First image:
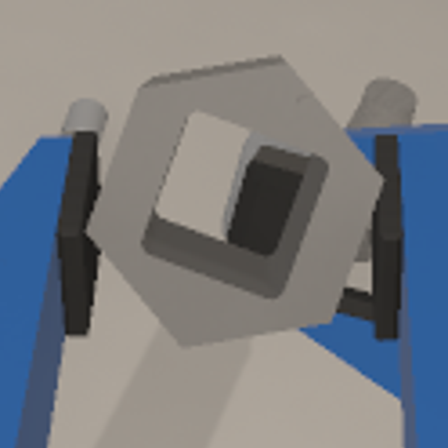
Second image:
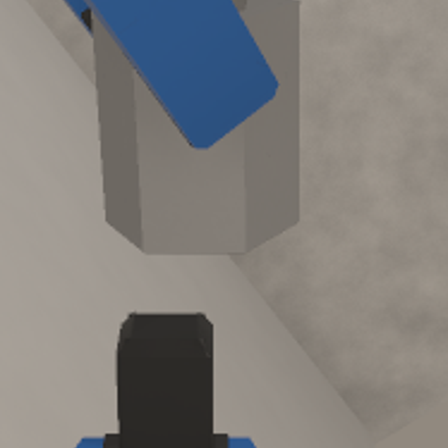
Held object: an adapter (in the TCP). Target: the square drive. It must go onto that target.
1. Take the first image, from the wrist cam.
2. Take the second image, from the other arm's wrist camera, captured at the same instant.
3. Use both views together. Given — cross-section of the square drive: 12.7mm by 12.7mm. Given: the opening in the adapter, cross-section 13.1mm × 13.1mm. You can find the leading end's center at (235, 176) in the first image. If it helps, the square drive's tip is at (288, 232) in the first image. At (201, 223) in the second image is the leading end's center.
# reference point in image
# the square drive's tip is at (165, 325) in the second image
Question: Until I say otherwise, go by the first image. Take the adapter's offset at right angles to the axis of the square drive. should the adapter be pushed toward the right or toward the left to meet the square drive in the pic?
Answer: toward the right
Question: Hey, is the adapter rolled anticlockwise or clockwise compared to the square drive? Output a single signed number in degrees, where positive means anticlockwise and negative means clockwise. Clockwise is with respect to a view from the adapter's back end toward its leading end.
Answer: -4
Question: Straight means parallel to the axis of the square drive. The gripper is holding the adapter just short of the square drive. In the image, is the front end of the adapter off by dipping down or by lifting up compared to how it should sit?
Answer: up
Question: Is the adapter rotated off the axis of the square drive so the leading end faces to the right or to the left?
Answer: left
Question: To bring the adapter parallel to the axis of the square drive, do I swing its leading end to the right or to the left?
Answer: right
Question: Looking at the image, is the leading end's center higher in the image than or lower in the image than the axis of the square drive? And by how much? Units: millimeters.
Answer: 6.6 mm higher
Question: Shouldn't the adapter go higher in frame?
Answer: No
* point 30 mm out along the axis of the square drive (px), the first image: (285, 257)
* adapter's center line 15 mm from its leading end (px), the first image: (235, 190)
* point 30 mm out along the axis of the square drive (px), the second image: (161, 102)
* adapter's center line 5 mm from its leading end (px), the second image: (200, 188)
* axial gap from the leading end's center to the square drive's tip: 12.1 mm
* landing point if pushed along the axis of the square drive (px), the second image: (202, 306)
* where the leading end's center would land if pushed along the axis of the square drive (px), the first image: (239, 171)
